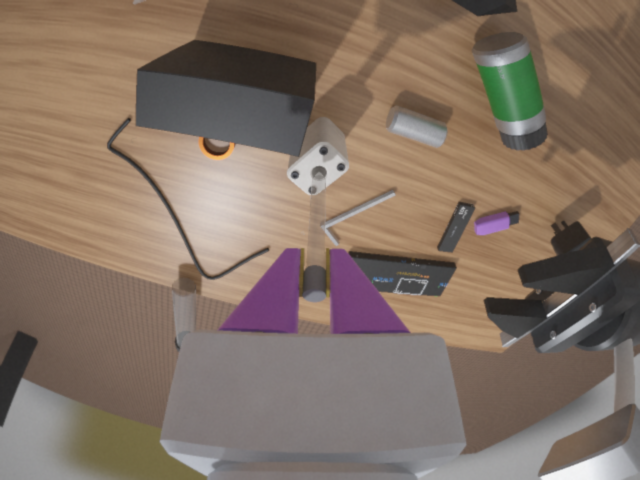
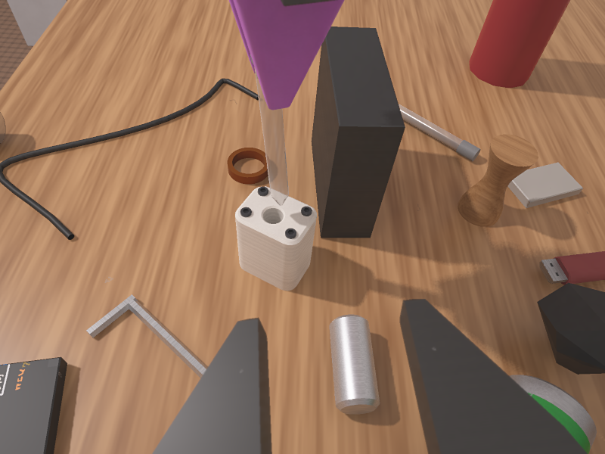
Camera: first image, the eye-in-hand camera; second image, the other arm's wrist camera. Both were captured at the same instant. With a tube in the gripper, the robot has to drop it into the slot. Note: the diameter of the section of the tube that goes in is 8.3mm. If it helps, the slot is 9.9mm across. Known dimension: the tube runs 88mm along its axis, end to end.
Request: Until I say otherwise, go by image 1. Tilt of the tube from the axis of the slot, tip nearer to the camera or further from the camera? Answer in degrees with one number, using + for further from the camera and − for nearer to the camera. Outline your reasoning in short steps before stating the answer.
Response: Tip at x=319, y=173
50 mm back along its center line: x=316, y=232
If it were straight, that would be at x=318, y=225
The difference has a component of 7.1 px further from the camera
At about 1.58 px/mm, that's 7.1 / 1.58 = 4.5 mm
Its back end leans asin(4.5 / 50) = 5° that way, so its tip points nearer to the camera
Answer: -5
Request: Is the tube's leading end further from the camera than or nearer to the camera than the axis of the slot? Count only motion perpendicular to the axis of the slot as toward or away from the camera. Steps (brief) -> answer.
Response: Image 1: tip at x=319, y=173, slot at x=319, y=173
Image 2: tip at x=280, y=204, slot at x=273, y=214
Let g be the gap along the axis, d the offset away from image 1's camera, and s the offset to the right in image 1
s ≈ -0.1 mm
In image 1 it looks 0.2 mm out along the axis: 0.5 g + 0.87 d = 0.2
In image 2 it looks 5.1 mm out along the axis: 0.63 g - 0.22 d - 0.75 s = 5.1
Solving: g = 6.7 mm, d = -3.6 mm
Answer: nearer
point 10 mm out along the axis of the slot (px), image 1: x=319, y=181
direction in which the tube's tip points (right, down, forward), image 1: [0.02, -0.72, 0.69]
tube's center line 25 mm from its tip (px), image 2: x=277, y=166
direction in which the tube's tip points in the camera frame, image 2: [0.03, 0.60, 0.80]
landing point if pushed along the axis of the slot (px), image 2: x=280, y=213
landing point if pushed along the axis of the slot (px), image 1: x=319, y=168
